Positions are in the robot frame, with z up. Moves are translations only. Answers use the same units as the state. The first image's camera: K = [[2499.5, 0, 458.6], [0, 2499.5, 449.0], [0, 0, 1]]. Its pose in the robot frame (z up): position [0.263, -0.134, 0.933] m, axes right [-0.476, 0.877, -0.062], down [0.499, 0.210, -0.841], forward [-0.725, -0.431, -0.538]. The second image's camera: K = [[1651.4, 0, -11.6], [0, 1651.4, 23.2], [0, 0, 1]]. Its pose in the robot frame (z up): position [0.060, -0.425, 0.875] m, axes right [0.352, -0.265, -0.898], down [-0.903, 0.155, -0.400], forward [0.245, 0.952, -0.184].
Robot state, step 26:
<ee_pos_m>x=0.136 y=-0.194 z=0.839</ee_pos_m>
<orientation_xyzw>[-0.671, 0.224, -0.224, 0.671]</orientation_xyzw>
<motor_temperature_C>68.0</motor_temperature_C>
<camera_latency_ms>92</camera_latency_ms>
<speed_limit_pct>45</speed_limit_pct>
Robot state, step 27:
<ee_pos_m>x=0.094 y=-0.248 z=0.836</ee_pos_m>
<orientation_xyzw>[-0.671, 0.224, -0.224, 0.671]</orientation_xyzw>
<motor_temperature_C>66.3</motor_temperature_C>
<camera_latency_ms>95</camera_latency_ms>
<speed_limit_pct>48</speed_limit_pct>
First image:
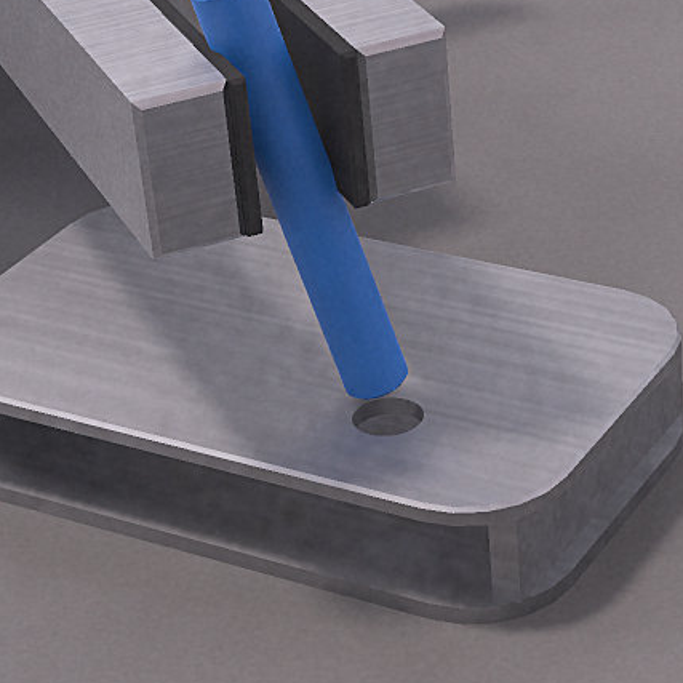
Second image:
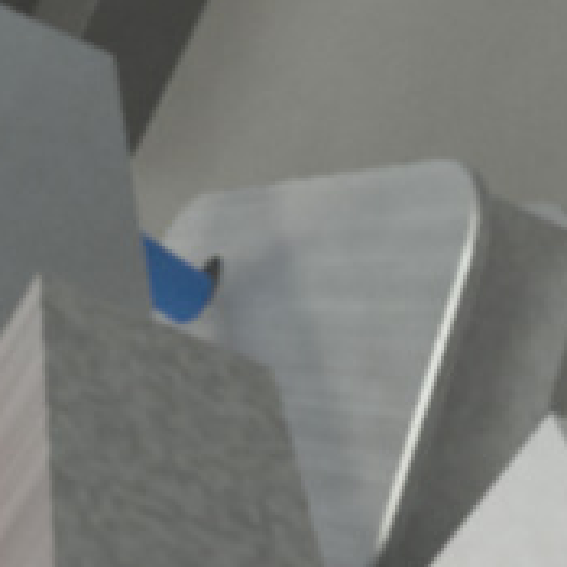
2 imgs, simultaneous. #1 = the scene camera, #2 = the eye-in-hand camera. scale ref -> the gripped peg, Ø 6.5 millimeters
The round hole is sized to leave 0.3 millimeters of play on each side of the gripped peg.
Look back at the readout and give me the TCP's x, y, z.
x=0.094 y=-0.248 z=0.836

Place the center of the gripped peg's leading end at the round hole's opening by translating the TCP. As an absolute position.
x=0.097 y=-0.245 z=0.834

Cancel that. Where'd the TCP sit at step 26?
x=0.136 y=-0.194 z=0.839

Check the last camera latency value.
95 ms

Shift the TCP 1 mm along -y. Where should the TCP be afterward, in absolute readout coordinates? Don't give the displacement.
x=0.094 y=-0.249 z=0.836
